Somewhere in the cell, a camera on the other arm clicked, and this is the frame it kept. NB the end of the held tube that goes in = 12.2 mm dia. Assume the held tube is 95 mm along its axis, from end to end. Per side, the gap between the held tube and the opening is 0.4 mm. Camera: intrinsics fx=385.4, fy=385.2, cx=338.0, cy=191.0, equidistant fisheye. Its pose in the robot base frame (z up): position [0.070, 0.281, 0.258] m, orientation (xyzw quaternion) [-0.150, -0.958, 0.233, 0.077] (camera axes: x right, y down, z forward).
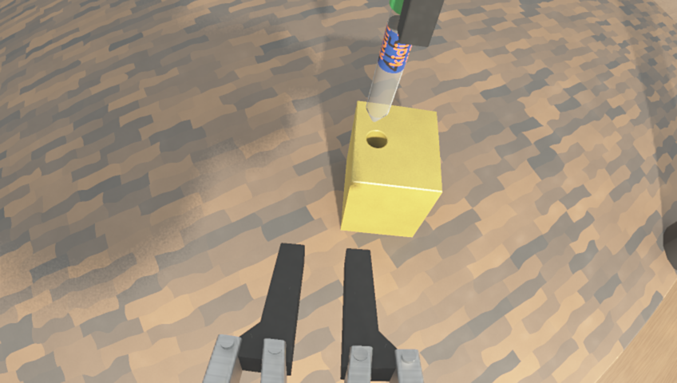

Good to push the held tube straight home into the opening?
Not yet. Tilt the held tube's rear end 5° further from the camera, pivoting on its leading end. Shift the held tube 4.3 mm to the right and 7.3 mm further from the camera. Then slide it straight in.
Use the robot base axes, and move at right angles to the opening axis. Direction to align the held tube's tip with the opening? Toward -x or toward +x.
-x
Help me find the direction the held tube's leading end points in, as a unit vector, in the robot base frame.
[-0.03, -0.10, -1.00]
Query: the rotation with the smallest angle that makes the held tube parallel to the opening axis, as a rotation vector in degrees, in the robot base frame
[6, -1, 0]
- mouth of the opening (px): [376, 139]
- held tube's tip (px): [374, 119]
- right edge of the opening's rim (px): [387, 141]
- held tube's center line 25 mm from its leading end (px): [382, 91]
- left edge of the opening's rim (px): [366, 136]
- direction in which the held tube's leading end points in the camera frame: [-0.08, 0.38, 0.92]
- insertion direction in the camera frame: [-0.08, 0.47, 0.88]
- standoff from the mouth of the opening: 25.9 mm
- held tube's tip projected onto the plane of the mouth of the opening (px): [367, 146]
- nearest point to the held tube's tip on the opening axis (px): [384, 111]
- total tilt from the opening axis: 6°
